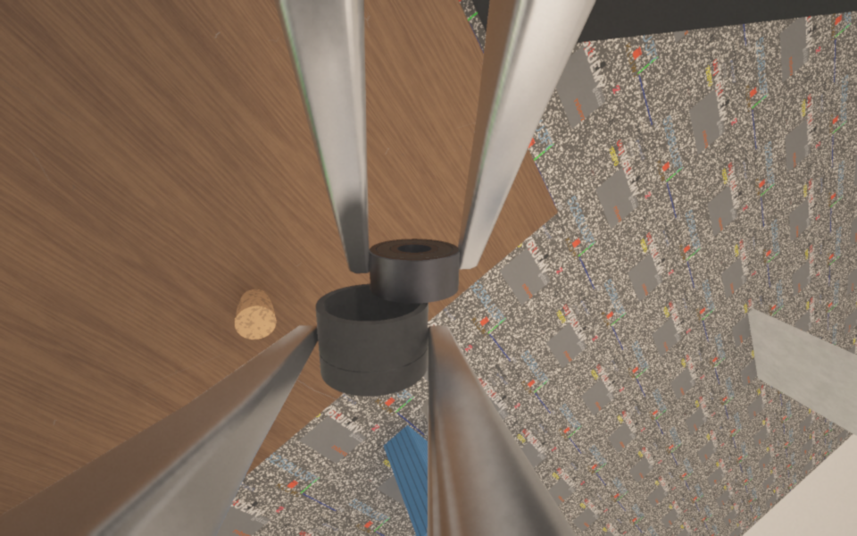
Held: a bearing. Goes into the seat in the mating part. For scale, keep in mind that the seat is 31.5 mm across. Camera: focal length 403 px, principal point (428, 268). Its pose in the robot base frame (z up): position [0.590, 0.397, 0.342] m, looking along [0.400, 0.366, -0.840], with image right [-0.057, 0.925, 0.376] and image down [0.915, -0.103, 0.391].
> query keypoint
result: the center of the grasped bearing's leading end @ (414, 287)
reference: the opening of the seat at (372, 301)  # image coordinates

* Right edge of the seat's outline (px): (420, 300)
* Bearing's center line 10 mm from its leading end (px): (414, 259)
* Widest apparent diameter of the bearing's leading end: 88 px
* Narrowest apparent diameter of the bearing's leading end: 30 px
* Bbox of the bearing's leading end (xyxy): [370, 273, 458, 303]
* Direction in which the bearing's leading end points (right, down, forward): [-0.01, 0.96, 0.29]
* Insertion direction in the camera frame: [-0.01, 0.96, 0.29]
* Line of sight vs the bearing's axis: 71°
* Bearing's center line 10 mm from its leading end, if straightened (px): (414, 259)
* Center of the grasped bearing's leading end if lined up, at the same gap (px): (372, 298)
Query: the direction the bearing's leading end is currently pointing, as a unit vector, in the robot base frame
[0.99, 0.00, 0.13]
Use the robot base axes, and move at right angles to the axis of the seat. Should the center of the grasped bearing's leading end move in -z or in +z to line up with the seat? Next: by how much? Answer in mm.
+z, 5.5 mm
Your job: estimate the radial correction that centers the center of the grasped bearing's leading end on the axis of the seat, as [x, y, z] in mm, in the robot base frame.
[-0.7, -16.6, 5.5]
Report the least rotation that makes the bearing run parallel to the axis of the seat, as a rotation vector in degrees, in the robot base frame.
[0, 0, 0]
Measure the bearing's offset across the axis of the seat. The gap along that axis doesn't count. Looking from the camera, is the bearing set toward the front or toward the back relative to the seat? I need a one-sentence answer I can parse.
It is set toward the back.
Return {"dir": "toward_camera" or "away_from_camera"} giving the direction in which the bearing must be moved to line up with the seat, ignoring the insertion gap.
{"dir": "toward_camera"}
